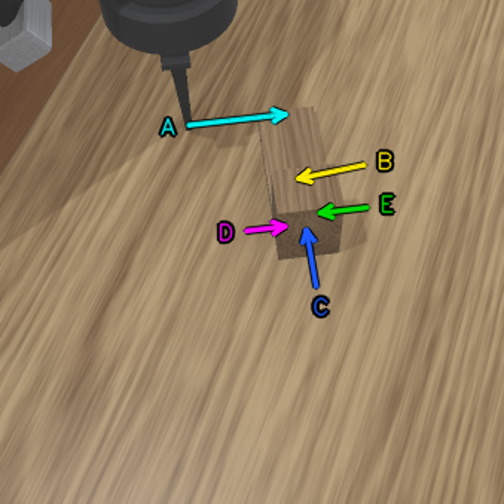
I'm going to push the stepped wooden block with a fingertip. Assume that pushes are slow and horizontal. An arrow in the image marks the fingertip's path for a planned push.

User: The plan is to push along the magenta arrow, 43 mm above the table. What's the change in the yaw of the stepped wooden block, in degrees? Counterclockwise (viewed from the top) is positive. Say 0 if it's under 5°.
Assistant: 6
